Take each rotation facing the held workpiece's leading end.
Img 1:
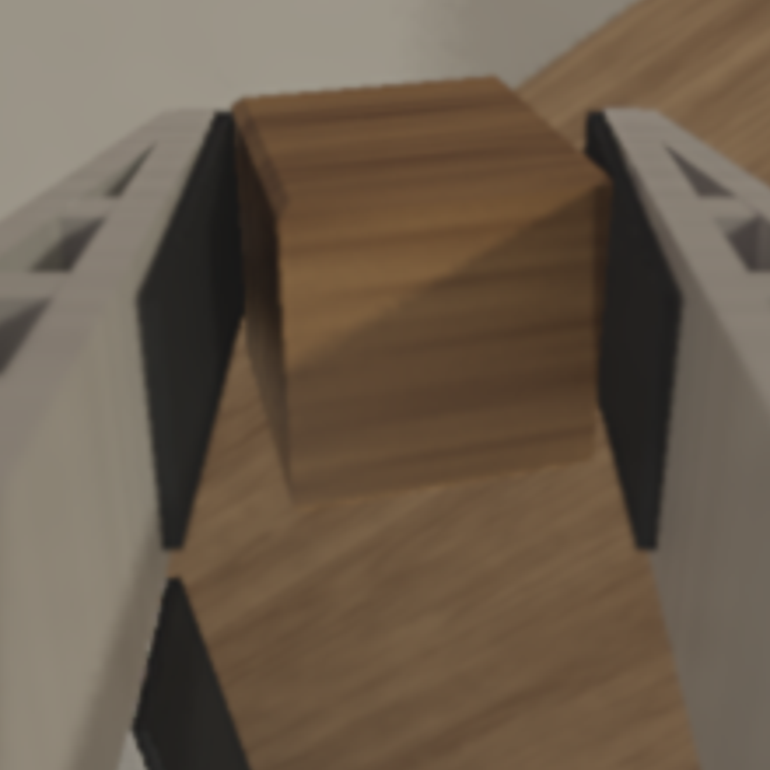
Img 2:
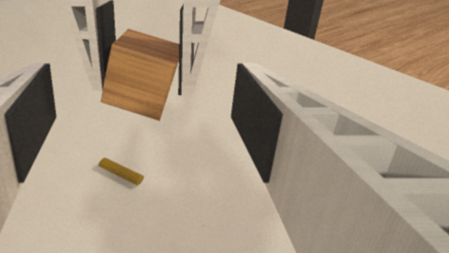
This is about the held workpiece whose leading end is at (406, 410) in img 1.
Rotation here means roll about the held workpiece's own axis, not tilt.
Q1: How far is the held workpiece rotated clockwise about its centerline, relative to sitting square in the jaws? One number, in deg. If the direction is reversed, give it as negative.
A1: 15.3
